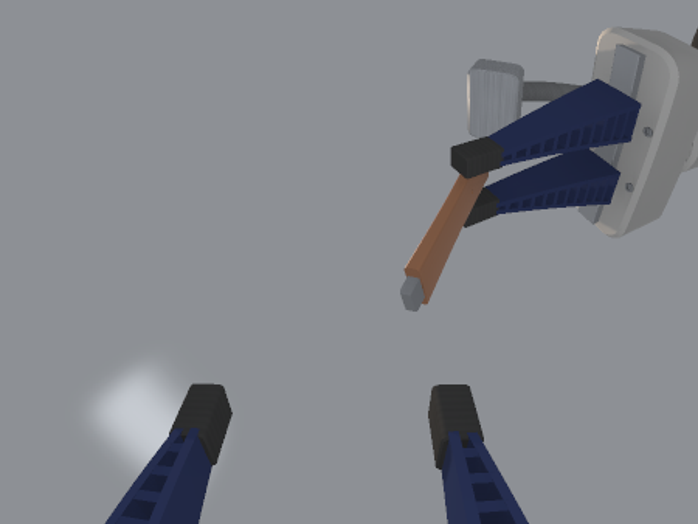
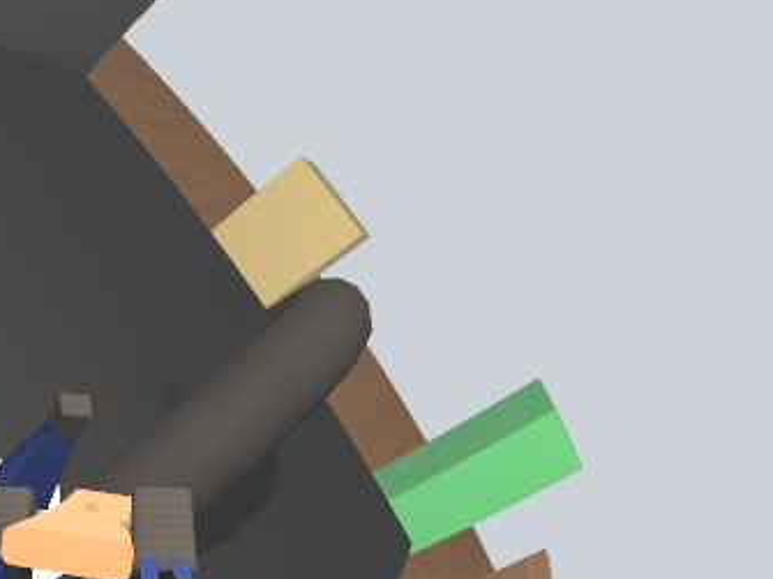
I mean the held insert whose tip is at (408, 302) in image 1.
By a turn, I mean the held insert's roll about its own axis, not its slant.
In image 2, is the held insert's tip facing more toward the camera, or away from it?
Away
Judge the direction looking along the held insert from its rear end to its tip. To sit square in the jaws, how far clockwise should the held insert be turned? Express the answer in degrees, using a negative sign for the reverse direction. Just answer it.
-9
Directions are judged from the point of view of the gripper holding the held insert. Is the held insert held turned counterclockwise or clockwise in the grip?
Clockwise
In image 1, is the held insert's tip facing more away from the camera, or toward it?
Toward
